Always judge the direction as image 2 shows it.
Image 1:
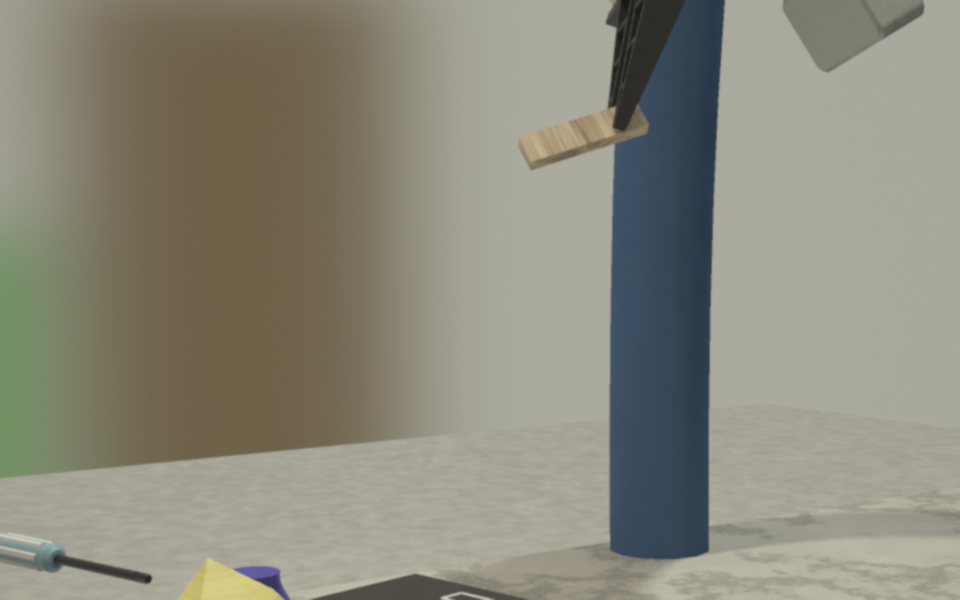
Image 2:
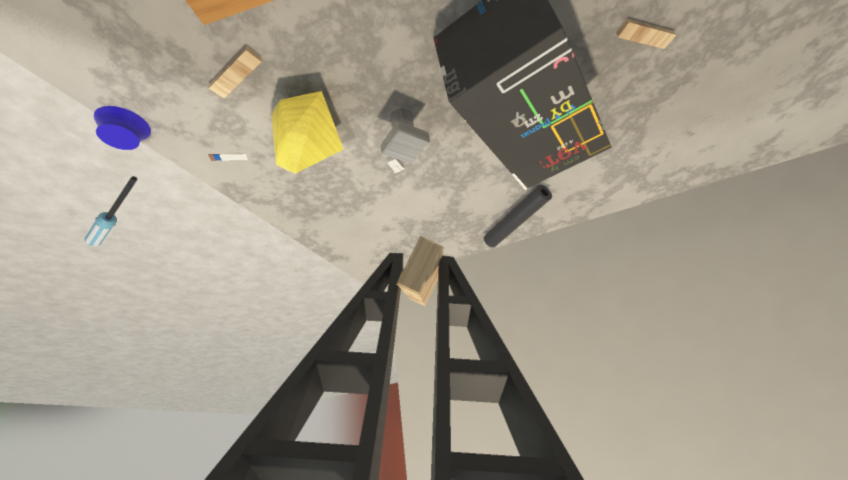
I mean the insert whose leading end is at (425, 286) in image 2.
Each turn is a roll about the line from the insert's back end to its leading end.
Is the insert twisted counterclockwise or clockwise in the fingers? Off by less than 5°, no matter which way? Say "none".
clockwise
